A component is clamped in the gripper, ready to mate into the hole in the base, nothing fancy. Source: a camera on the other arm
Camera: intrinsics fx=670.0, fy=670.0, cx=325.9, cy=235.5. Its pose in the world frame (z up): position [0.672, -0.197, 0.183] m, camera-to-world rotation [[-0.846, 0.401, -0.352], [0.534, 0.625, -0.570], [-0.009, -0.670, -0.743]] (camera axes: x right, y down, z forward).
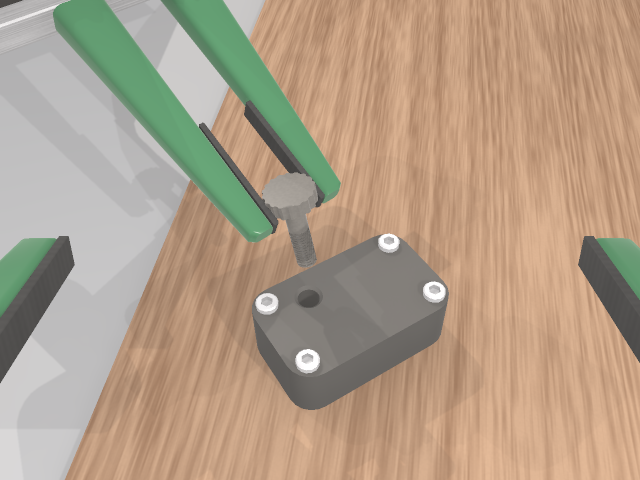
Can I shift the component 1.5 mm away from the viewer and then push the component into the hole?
No. That move goes the wrong way. Tilt the component's upper end 8° to the right and 4° toward the viewer, pivoting on its tip. Shift the component 1.5 mm toward the viewer. Then slide it straight in.
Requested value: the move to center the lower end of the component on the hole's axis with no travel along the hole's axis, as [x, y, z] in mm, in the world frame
[0.7, 1.3, 0.0]
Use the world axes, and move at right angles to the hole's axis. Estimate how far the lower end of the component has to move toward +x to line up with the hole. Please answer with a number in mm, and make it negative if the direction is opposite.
+0.7
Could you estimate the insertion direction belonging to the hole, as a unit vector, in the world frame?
[0.00, 0.00, -1.00]
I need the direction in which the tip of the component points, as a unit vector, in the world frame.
[-0.09, 0.14, -0.99]
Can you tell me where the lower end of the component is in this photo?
[306, 260]
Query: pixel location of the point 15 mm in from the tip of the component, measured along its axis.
[297, 223]
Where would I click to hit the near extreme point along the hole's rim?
[309, 305]
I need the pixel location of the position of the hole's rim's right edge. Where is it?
[319, 296]
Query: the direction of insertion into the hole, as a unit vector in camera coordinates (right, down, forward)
[0.01, 0.67, 0.74]
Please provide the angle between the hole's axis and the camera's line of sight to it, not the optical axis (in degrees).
37°
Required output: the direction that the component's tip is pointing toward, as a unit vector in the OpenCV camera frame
[0.16, 0.71, 0.69]
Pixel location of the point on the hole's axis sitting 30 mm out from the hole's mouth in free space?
[305, 230]
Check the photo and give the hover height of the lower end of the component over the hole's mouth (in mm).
15.2 mm
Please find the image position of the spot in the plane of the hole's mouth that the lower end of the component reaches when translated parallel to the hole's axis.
[308, 292]
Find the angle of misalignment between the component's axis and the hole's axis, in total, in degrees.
9°
